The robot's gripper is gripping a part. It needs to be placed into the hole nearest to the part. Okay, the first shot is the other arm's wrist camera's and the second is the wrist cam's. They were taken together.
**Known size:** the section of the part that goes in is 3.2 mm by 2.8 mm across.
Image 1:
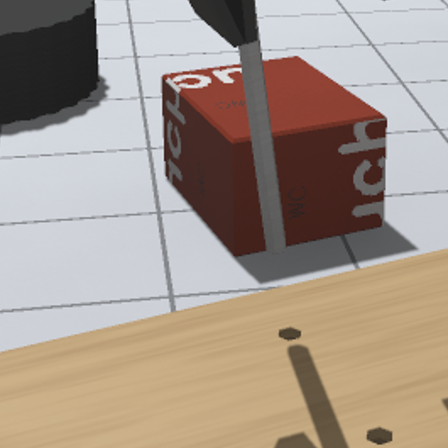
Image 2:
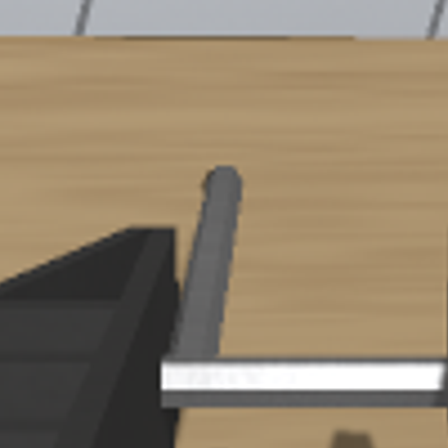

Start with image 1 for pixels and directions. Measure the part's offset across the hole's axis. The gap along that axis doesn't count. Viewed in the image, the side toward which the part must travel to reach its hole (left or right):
Right
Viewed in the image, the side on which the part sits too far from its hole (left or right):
Left
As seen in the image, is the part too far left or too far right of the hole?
Too far left
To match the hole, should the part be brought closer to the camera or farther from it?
Closer
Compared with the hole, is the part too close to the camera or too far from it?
Too far
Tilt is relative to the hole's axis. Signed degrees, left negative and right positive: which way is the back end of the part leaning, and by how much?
-5.9°
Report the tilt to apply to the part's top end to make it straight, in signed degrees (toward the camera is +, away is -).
-9.1°
